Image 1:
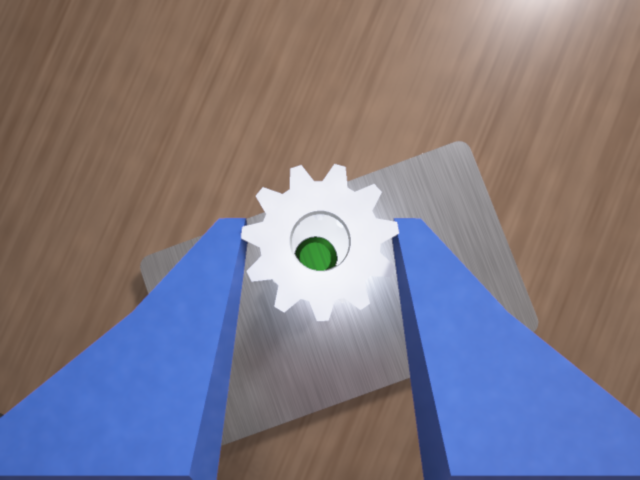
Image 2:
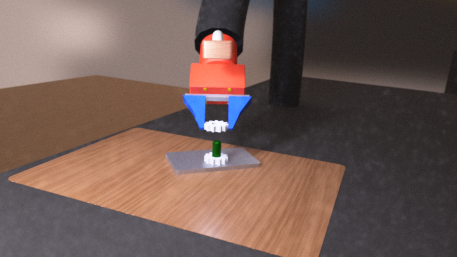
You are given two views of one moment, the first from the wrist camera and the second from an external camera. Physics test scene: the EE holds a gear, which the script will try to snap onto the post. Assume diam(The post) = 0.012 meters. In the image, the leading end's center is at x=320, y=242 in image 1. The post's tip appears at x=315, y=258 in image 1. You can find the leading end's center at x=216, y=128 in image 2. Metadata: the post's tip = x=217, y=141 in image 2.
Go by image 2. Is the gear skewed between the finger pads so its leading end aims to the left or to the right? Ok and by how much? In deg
Unclear from this view: probably between 22° left and 20° right. I'd look again from closer, or from another side.

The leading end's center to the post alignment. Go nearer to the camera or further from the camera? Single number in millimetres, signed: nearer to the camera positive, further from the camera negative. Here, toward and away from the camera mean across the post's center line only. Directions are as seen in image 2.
-3.3

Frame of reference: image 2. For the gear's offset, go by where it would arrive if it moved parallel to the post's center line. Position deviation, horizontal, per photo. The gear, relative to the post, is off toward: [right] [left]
Left

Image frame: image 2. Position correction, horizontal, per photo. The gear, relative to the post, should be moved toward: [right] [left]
Right

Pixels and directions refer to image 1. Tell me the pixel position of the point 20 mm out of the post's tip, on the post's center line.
x=311, y=257

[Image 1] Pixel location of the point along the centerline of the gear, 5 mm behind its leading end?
x=320, y=241

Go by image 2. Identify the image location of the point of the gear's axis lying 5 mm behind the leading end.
x=216, y=125

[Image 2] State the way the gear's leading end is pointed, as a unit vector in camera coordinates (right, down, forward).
[-0.02, 0.96, 0.27]

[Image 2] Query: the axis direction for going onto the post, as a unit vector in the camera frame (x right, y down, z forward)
[-0.06, 0.96, 0.27]

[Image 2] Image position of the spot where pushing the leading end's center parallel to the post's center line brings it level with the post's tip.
x=215, y=141

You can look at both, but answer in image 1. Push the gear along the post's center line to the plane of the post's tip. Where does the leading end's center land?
x=322, y=245

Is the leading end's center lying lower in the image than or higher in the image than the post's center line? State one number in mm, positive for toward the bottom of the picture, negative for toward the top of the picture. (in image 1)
-3.3

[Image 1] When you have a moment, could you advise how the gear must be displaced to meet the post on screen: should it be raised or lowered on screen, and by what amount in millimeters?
Lowered, 3.3 mm
